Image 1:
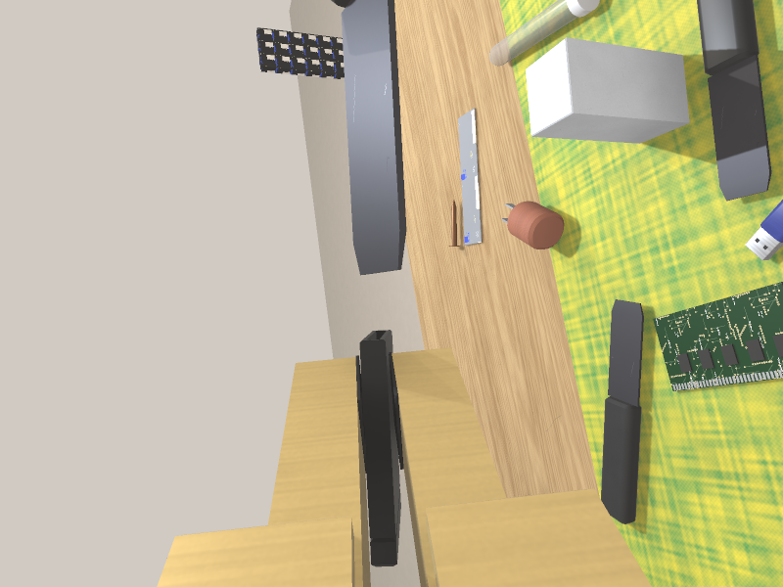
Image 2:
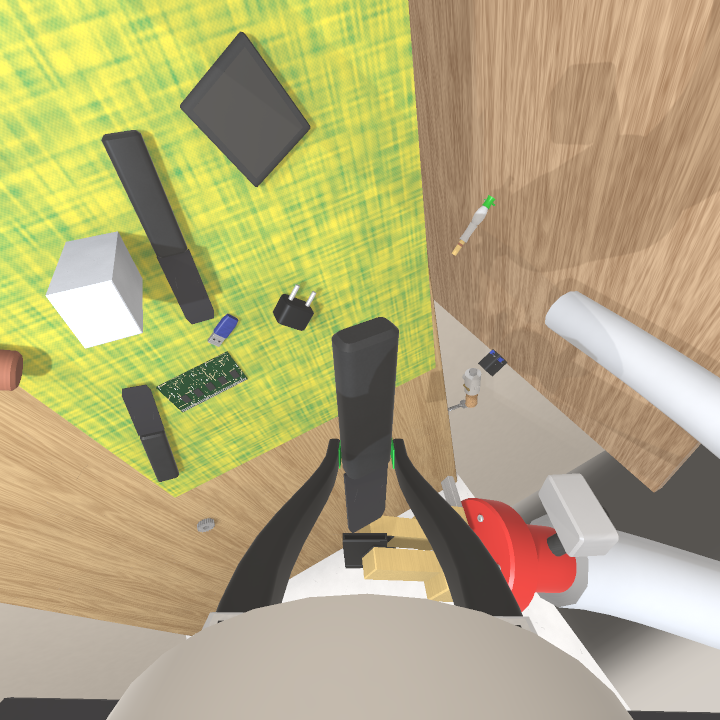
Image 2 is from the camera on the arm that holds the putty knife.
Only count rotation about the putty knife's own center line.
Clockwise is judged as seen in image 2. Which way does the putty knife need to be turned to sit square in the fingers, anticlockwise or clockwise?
Clockwise
